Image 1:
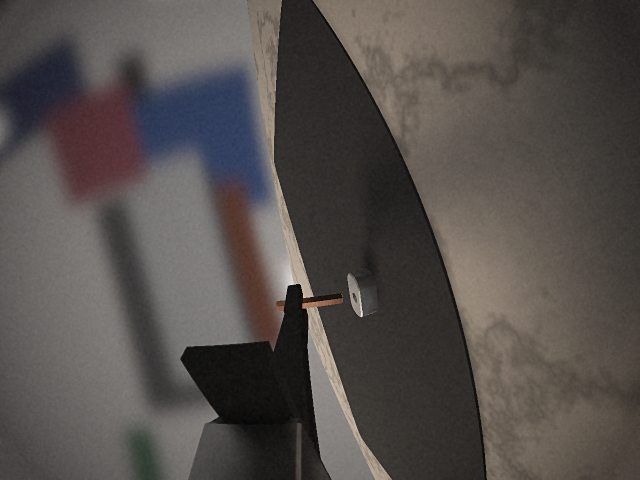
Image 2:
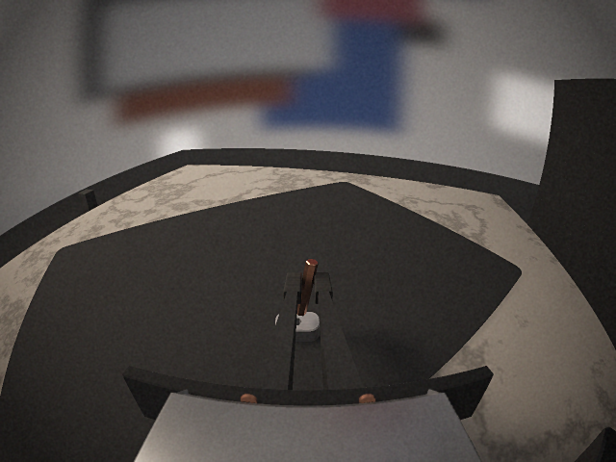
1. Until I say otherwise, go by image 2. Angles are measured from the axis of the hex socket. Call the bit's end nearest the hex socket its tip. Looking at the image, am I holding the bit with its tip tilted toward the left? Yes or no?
Yes
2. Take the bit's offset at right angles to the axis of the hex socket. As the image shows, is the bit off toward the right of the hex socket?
Yes
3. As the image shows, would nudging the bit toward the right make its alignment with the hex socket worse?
Yes
